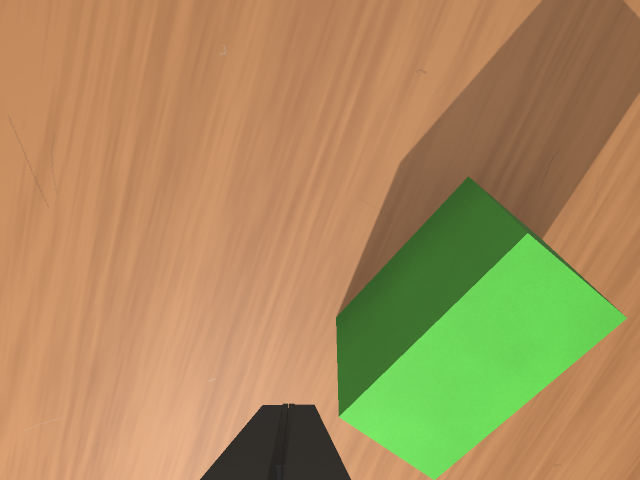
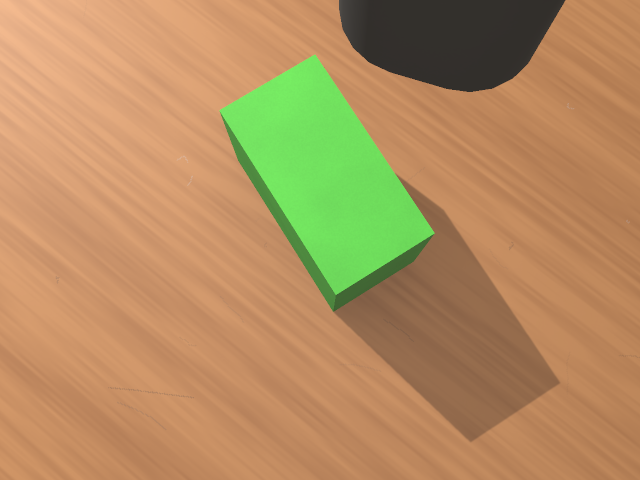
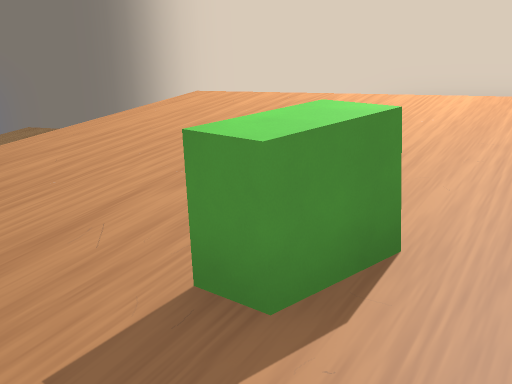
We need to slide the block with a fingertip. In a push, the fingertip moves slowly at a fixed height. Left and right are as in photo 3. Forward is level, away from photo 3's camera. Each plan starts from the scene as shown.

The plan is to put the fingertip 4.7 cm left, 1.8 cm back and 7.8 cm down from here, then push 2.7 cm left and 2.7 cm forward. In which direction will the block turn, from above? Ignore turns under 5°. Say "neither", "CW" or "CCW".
CW

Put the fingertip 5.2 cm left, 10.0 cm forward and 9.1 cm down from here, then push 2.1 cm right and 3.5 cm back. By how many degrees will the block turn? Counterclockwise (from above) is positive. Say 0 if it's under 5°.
-27

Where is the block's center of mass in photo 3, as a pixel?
(299, 194)

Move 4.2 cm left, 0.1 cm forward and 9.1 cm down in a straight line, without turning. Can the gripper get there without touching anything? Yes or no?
No
